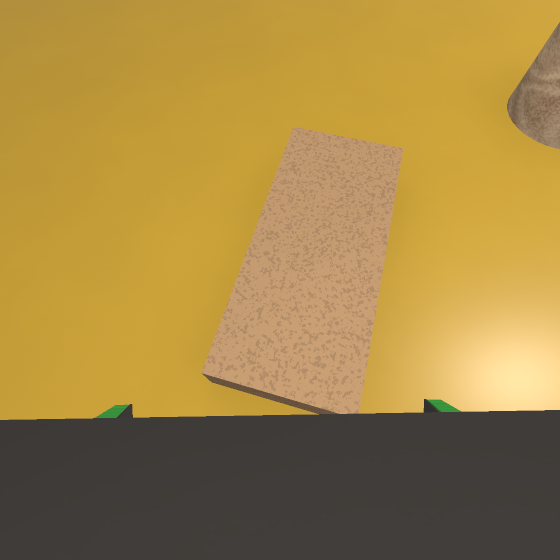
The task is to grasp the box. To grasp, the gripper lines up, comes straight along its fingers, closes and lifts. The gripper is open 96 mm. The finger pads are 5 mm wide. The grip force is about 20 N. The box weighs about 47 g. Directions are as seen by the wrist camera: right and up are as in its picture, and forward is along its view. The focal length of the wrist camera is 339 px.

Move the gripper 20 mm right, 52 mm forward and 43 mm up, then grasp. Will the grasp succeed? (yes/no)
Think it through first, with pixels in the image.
Open fingertips: [220, 280] and [418, 277]
Their height above the table: 8 mm
Way in: clear.
The fingers overlap it by 18 mm from their tips.
Width at the pads: 66 mm
Once gripped, the pads press on it about 15° from head-on.
Weight: about 47 g
Center of mass: [316, 254]
The pads can hold that.
Answer: yes

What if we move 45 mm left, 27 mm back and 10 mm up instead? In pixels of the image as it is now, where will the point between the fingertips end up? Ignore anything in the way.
[99, 411]

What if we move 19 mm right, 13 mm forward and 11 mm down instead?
[329, 424]
